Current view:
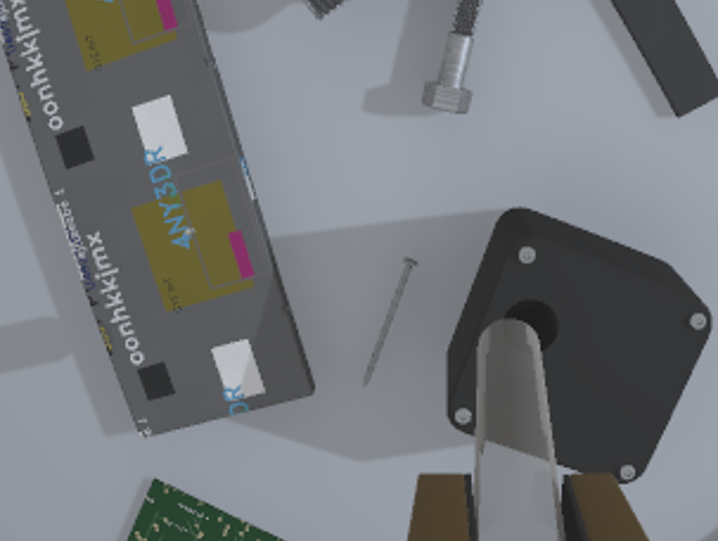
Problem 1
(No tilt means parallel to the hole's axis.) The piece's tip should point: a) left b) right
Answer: a

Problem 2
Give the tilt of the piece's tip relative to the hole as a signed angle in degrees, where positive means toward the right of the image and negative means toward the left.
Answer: +3°

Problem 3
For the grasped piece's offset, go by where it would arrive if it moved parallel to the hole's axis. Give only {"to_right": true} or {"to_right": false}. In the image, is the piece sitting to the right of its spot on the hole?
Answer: {"to_right": false}

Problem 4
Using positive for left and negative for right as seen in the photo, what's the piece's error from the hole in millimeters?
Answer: +6.6 mm

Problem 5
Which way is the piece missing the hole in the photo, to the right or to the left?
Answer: It's missing it to the left.

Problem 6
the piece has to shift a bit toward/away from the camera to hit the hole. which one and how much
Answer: away, 6.4 mm

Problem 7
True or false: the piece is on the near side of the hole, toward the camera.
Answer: True

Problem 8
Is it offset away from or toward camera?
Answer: Toward
